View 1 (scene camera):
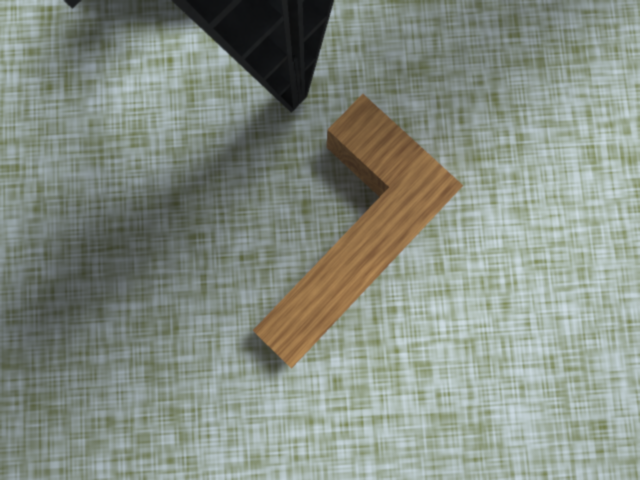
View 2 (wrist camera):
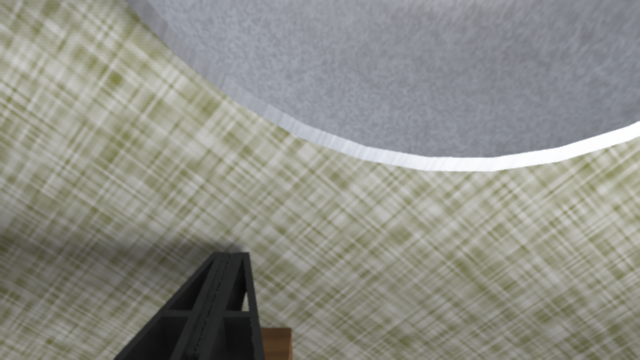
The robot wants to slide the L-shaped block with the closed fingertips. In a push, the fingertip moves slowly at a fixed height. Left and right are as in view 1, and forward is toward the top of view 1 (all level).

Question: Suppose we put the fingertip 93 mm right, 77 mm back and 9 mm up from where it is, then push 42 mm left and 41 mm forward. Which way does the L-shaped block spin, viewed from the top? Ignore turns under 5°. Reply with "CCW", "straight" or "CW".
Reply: CCW
